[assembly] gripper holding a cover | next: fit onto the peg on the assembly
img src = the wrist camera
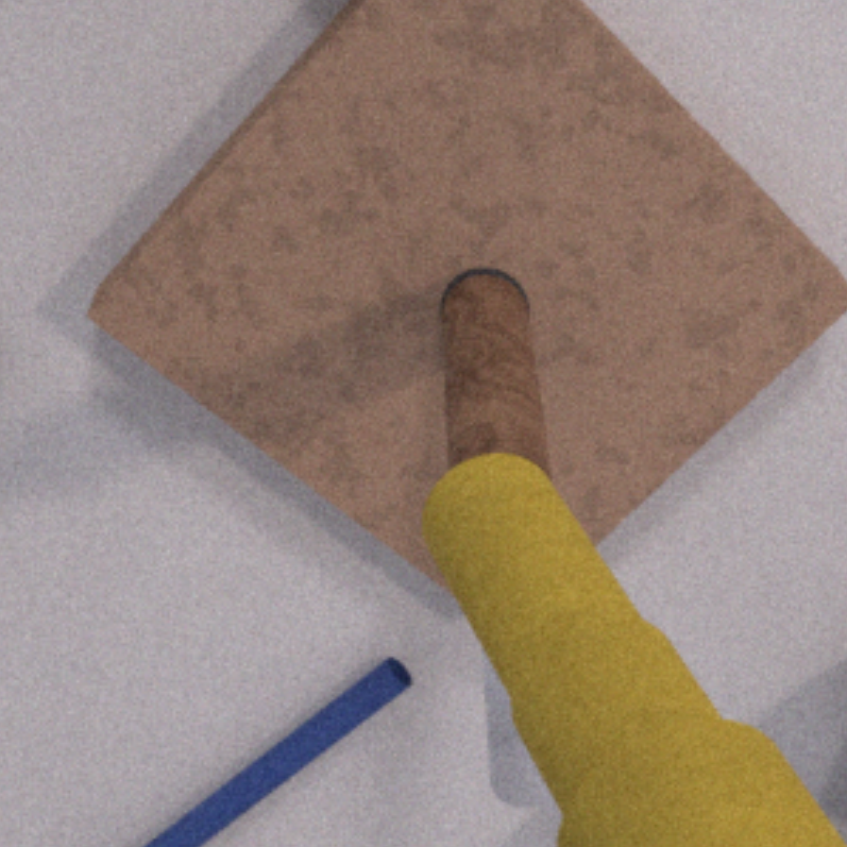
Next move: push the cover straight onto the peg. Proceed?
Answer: No. Tilt the cover's tail end 15° left and 4° to the near side, pivoting on its leading end. Shift the cover 1.4 mm right and 31.0 mm to the far side. Then push it straight on.
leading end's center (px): [488, 513]
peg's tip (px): [527, 778]
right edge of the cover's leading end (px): [554, 499]
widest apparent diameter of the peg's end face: 75 px
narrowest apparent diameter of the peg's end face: 60 px
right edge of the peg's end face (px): [565, 775]
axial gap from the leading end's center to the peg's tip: 5.8 mm
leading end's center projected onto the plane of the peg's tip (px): [486, 481]
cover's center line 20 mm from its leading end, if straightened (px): [498, 645]
